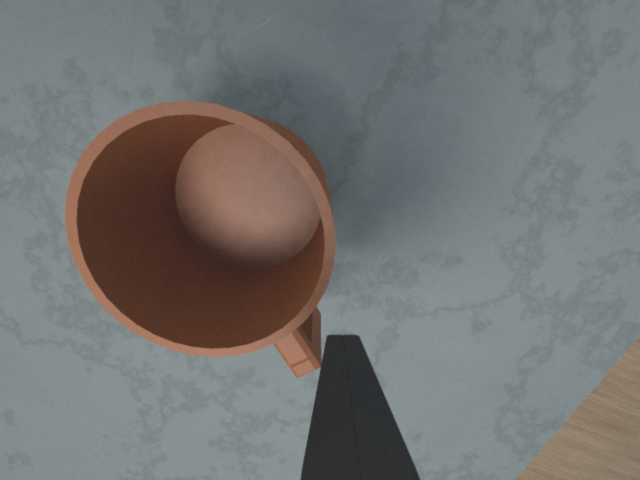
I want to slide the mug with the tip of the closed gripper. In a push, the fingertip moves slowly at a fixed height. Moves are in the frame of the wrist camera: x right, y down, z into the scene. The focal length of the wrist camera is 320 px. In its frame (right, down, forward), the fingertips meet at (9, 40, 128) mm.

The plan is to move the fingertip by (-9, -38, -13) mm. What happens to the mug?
It slides, and turns counterclockwise by about 20° (seen from above).

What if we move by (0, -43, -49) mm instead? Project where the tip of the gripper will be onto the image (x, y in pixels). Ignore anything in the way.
(356, 225)

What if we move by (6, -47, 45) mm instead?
(347, 226)

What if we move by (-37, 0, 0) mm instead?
(248, 339)

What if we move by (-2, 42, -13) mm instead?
(338, 466)

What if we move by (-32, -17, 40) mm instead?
(276, 282)

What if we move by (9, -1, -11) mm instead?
(369, 345)

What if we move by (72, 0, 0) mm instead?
(523, 339)

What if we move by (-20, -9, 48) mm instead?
(299, 295)
